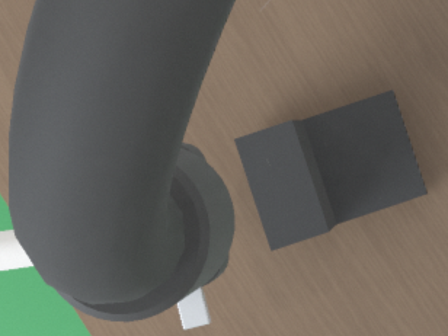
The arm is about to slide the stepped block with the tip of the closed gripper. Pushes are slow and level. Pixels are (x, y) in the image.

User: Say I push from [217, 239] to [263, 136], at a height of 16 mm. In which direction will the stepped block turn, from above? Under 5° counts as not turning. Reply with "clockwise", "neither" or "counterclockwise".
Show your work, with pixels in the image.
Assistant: In the image, it goes mostly up.
The center of mass is at [307, 176].
The push's line passes left of the center of mass.
Pushing up, left of the center of mass, turns it clockwise.
Answer: clockwise
